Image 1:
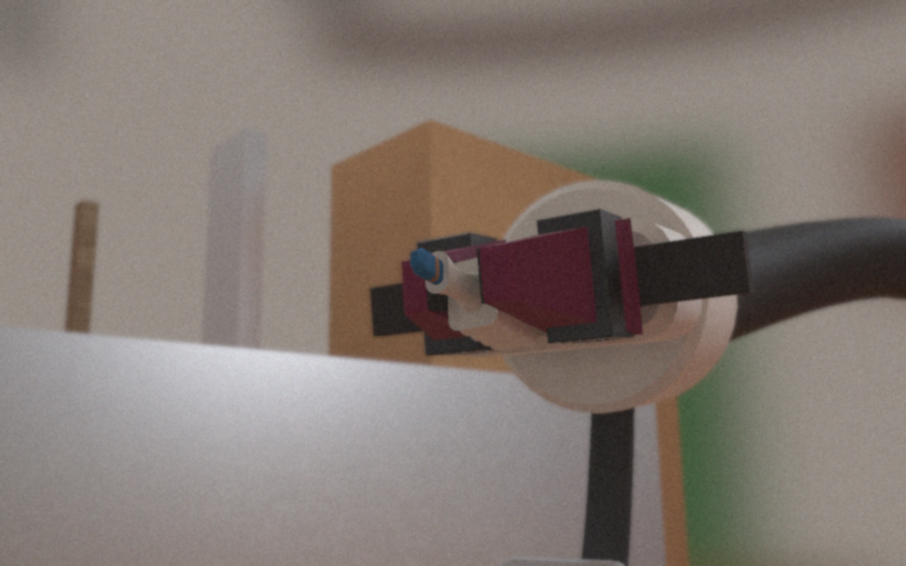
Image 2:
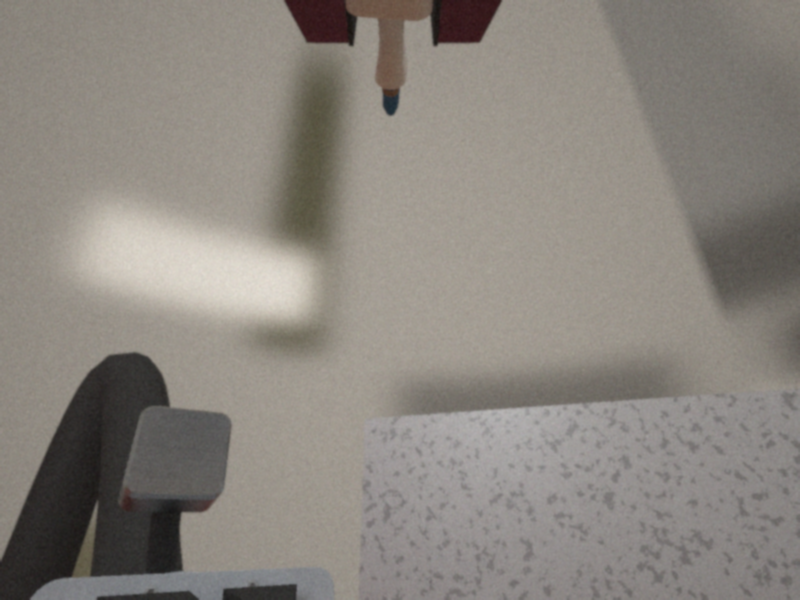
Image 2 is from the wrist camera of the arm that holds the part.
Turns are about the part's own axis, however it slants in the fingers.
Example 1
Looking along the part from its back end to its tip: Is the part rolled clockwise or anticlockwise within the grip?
clockwise

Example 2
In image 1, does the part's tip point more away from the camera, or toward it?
toward
